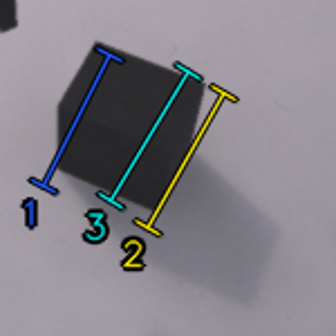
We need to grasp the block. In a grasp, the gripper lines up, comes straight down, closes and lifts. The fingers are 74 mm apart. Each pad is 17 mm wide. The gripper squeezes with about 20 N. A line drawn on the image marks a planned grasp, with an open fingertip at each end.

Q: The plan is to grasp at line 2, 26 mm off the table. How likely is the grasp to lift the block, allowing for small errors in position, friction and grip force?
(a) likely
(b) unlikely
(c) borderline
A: a
